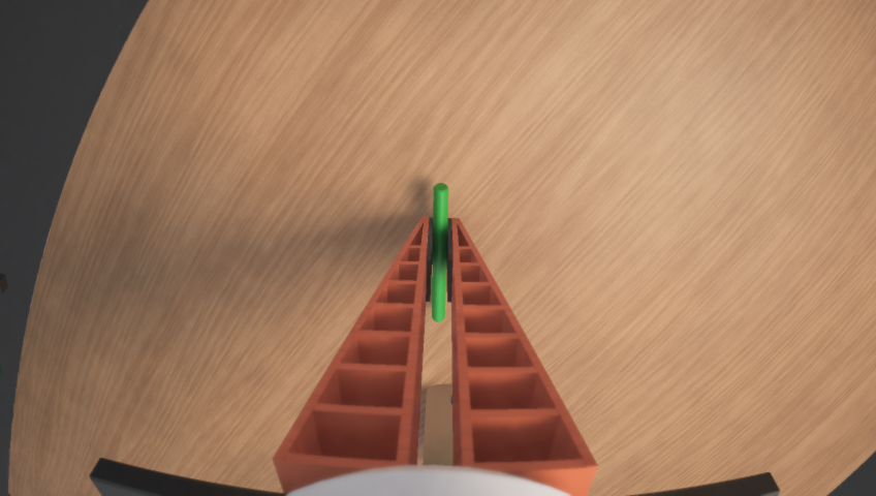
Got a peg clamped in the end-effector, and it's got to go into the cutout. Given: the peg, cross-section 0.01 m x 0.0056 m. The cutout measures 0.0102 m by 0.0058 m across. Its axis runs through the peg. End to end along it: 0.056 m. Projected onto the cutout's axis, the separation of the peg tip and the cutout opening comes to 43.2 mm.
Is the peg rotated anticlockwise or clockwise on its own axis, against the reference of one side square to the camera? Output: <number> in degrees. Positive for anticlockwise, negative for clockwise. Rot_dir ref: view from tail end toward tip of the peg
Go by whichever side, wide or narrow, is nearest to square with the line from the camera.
0

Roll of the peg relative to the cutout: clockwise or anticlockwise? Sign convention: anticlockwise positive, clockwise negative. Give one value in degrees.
0

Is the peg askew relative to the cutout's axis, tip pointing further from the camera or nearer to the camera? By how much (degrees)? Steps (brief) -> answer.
If it were straight, the peg would be seen about 60° from end-on
It's seen about 56° from end-on
Its tail end leans 60 - 56 = 4° nearer to the camera, so its tip points further from the camera
Answer: further, 4°

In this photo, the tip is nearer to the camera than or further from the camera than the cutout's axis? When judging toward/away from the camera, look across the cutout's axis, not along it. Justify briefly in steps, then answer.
Tip at [438, 316], cutout at [456, 399]
Gap along the axis ≈ 43.2 mm
Pushed straight in, it lands at [444, 397]
Its miss has a component of 3.1 px further from the camera
Scale that way ≈ 1.4 px/mm
Offset = 3.1 / 1.4 = 2.2 mm
Answer: further

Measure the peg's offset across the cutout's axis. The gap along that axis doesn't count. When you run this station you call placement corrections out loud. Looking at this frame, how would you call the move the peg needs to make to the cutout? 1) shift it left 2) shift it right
2

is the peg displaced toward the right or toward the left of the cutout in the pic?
toward the left

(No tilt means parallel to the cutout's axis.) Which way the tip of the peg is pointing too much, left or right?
It points too much to the left.

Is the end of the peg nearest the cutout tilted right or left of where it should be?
left

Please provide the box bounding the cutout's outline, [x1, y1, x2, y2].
[450, 392, 463, 406]

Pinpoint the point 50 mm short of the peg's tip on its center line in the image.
[440, 201]

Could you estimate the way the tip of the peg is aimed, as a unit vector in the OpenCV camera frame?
[-0.02, 0.90, 0.44]

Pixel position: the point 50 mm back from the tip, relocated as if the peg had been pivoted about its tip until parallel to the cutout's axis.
[429, 199]
